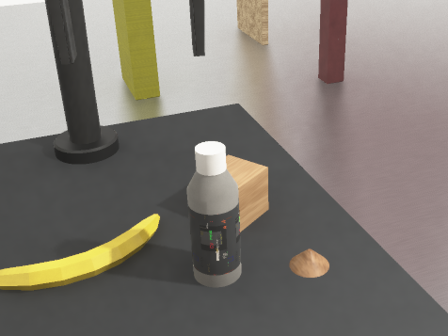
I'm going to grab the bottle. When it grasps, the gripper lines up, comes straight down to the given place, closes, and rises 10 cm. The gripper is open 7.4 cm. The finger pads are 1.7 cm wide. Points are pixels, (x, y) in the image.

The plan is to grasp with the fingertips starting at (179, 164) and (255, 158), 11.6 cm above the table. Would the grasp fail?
Yes
